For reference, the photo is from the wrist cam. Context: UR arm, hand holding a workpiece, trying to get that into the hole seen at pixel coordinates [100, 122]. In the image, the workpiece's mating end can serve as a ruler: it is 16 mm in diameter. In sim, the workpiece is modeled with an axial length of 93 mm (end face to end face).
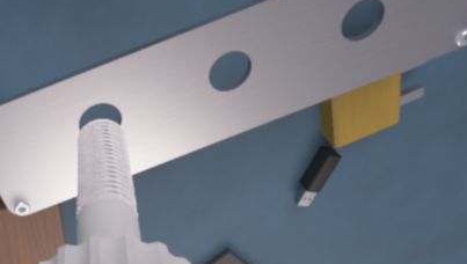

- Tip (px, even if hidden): x=102, y=140
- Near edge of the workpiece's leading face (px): x=94, y=121
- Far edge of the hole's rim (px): x=107, y=138
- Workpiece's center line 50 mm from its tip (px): x=107, y=230
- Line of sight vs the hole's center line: 35.9°
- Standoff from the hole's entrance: 35.7 mm
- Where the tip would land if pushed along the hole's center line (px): x=79, y=85
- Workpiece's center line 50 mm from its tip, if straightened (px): x=147, y=250
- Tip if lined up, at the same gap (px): x=124, y=178

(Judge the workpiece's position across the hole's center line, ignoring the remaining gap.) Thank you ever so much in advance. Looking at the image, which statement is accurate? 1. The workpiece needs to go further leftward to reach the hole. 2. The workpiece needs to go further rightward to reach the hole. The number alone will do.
2

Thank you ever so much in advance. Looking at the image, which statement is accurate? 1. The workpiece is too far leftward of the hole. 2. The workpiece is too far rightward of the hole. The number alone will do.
1

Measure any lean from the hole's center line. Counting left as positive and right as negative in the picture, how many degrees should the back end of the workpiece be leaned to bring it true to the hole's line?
-8.2°

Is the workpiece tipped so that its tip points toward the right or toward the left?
Its tip points toward the right.

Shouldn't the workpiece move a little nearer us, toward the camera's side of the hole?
No

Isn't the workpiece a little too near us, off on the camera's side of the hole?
Yes

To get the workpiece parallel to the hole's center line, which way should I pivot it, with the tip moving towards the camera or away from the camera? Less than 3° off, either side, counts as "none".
Towards

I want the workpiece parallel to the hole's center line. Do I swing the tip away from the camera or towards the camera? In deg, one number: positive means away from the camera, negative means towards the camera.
-12.6
